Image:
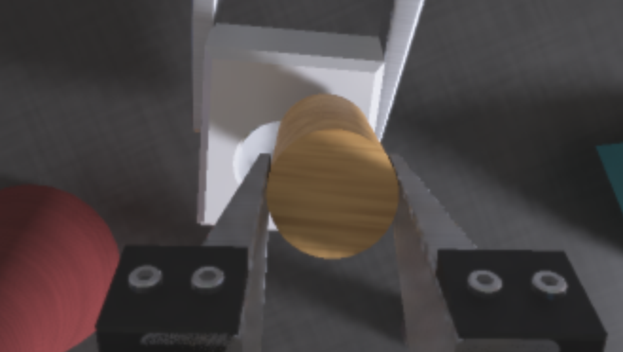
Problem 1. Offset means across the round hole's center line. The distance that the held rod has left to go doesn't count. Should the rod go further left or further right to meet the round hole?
left

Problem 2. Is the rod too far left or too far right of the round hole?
right

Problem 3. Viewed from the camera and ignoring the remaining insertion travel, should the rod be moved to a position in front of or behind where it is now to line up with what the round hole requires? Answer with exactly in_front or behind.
behind

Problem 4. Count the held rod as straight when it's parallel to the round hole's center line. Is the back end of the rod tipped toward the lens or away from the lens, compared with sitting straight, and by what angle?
Toward the lens, 17°
